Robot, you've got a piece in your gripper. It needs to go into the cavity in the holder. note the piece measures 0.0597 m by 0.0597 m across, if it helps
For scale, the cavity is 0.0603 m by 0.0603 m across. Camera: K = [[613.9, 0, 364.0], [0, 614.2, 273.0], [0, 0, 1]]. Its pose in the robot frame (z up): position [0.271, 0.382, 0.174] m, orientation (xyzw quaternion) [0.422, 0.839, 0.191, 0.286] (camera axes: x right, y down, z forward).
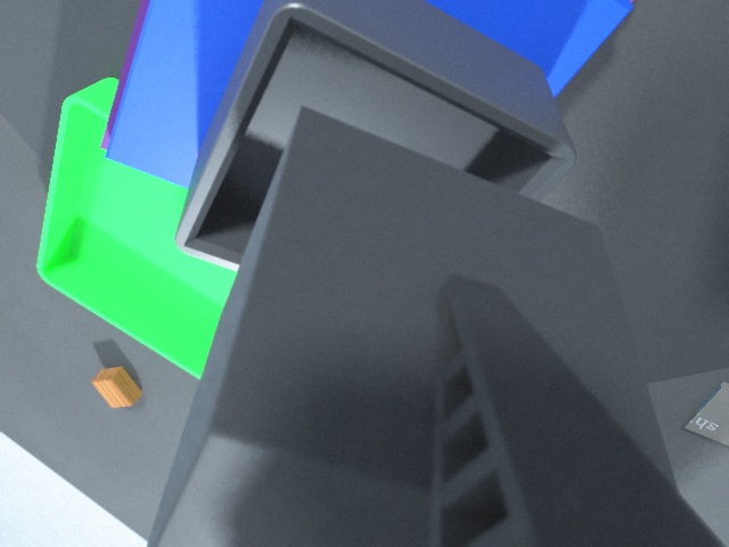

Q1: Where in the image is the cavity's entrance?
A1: [363, 205]
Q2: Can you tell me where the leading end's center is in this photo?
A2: [390, 273]
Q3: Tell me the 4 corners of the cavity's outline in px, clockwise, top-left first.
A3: [295, 30], [554, 161], [406, 317], [193, 243]
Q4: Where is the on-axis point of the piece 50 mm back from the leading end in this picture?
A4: [375, 504]
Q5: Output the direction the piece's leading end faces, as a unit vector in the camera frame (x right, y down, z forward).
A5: [0.08, -0.71, 0.70]
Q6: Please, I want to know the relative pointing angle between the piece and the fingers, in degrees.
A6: 7 deg
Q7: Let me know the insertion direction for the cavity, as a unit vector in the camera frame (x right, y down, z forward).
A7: [-0.01, -0.73, 0.68]
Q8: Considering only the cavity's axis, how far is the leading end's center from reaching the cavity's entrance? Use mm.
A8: 18.6 mm
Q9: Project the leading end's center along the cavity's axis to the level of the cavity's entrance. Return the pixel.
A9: [387, 214]
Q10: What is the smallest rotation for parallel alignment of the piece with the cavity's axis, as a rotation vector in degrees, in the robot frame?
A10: [-5, 0, 0]
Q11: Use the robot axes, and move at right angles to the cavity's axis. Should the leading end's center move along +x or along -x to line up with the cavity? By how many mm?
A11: +x, 0.1 mm
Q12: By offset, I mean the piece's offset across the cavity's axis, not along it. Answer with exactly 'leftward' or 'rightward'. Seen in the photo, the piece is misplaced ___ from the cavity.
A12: rightward
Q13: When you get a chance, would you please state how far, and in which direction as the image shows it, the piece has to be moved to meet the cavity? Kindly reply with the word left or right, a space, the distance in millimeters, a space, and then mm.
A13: left 5.6 mm
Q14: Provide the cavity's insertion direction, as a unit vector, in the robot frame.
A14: [0.00, -0.37, -0.93]
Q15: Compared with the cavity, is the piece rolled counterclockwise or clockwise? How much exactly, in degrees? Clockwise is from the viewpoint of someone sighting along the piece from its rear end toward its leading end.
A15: counterclockwise, 6 deg
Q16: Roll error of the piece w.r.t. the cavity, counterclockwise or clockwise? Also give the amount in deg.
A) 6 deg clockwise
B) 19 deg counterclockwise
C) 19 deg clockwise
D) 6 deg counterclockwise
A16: D
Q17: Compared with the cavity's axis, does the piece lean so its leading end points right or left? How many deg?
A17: right, 5 deg
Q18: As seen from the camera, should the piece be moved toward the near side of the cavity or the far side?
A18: near
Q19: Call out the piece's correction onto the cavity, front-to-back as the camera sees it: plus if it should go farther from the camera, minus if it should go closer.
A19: -3.2 mm
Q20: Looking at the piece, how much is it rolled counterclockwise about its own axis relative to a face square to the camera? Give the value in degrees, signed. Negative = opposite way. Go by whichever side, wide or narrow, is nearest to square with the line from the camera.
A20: -22
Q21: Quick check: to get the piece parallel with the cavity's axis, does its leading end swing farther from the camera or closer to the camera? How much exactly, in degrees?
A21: closer, 2 deg
